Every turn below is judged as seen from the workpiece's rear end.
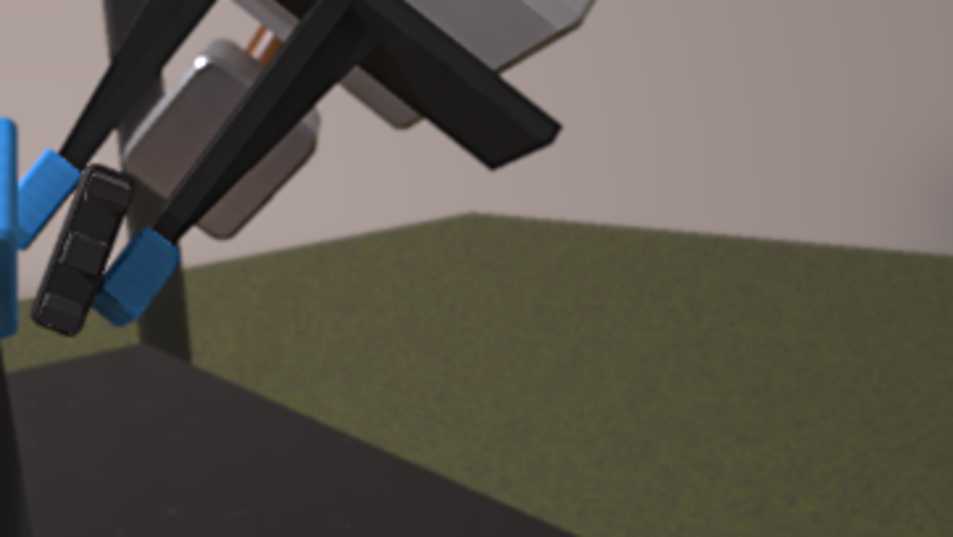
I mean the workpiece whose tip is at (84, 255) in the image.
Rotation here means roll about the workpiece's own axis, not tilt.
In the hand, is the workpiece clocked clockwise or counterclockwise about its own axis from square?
Clockwise

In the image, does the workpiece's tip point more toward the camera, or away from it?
Toward
